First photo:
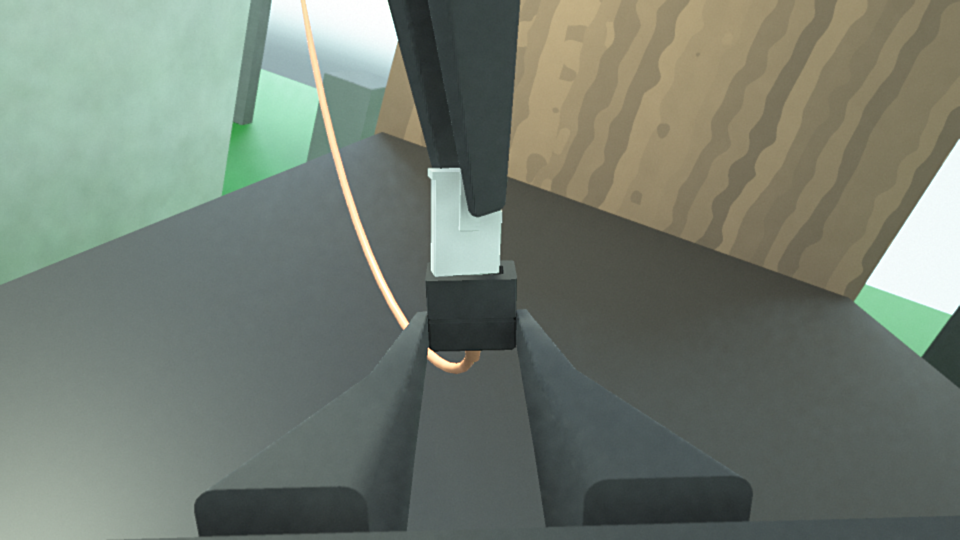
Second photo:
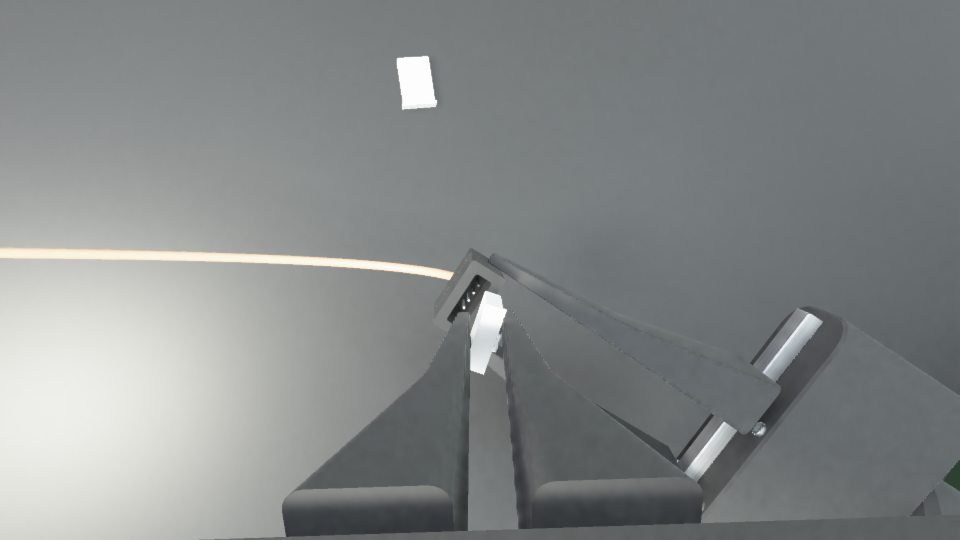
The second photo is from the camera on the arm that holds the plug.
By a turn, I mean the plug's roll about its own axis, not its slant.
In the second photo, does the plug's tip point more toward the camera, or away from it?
away
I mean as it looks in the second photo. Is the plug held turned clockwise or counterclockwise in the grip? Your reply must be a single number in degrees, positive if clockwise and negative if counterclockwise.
21
